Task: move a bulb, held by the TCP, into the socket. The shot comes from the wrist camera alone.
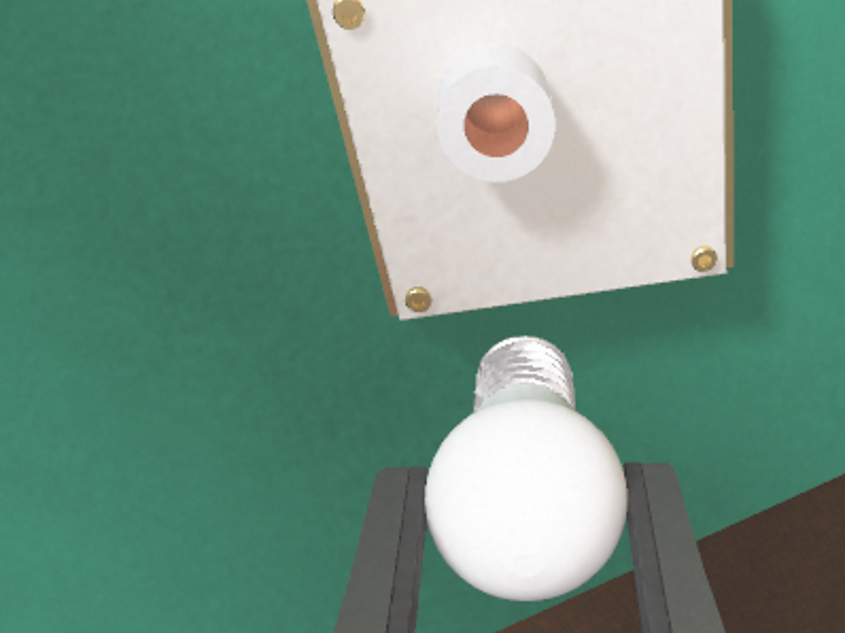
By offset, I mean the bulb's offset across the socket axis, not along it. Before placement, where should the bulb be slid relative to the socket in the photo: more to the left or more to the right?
It should be slid more to the left.
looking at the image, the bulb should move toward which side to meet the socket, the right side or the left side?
the left side
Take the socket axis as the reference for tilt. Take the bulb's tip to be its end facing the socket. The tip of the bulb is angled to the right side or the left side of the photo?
It is angled to the right side.
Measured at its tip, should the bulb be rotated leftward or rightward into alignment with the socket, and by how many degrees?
Leftward, 2°
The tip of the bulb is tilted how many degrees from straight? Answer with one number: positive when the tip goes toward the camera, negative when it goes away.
-5°
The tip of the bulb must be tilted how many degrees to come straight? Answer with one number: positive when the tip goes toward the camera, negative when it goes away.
+5°
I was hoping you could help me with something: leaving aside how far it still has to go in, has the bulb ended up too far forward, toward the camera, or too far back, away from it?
forward
